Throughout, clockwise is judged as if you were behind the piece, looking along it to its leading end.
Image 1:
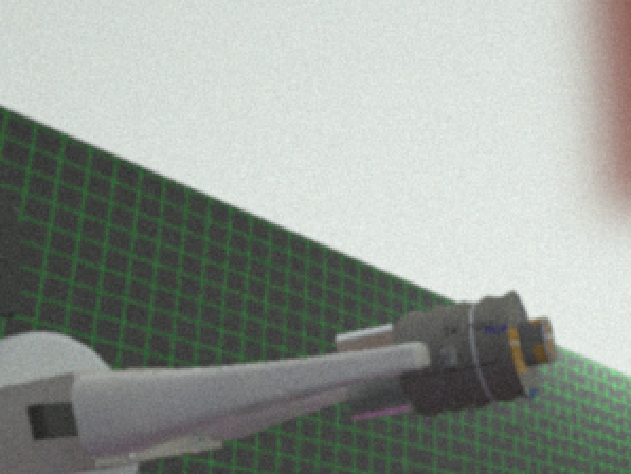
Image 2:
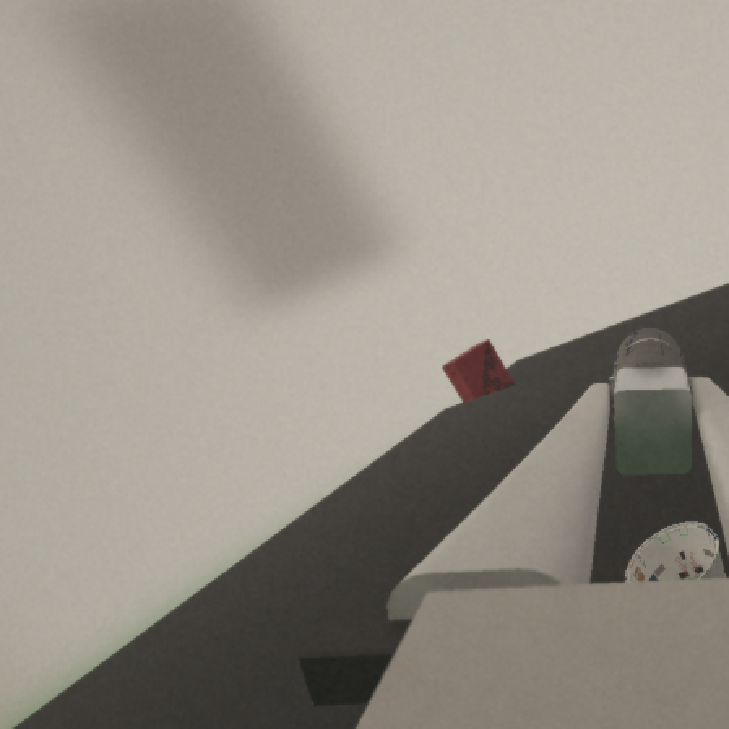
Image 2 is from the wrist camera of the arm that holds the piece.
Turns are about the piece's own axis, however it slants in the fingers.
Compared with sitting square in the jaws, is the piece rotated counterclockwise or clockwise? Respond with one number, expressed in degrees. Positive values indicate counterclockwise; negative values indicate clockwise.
-2.0
